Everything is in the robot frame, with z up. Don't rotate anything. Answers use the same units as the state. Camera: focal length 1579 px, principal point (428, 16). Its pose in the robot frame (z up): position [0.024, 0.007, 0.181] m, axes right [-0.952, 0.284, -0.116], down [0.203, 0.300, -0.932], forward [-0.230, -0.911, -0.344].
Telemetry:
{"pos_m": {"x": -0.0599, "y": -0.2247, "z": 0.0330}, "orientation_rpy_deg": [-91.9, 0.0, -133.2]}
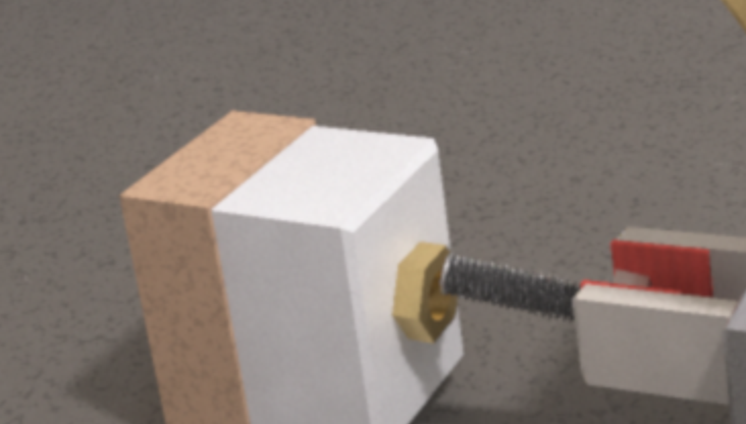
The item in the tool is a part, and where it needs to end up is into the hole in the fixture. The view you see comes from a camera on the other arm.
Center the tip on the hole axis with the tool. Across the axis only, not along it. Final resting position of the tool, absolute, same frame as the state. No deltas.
{"x": -0.0628, "y": -0.2278, "z": 0.0256}
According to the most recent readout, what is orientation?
[-91.9, 0.0, -133.2]
